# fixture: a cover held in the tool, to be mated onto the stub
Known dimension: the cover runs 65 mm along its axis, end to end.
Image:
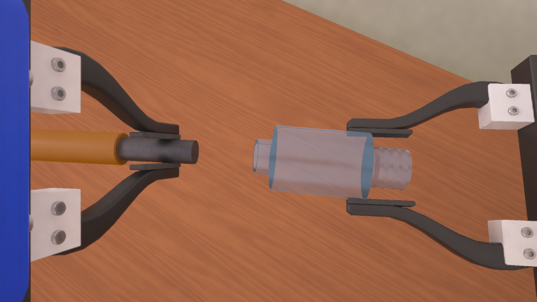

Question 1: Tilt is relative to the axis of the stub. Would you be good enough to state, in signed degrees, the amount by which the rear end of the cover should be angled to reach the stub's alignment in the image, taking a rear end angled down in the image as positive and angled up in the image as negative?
-2°
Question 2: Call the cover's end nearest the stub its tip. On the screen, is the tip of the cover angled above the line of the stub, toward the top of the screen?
Yes
